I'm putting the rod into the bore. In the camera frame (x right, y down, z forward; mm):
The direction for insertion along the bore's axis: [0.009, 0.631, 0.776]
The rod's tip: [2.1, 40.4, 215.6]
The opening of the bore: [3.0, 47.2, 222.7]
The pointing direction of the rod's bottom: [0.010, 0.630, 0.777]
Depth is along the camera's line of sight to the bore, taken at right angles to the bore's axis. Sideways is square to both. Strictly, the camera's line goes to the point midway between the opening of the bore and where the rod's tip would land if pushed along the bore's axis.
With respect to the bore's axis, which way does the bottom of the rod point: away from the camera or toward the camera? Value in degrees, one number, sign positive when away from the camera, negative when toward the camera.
0
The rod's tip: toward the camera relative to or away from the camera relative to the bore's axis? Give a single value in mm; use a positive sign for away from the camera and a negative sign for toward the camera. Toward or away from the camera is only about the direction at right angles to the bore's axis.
0.8
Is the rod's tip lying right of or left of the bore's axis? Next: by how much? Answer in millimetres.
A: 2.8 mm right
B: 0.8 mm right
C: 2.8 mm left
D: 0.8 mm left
D
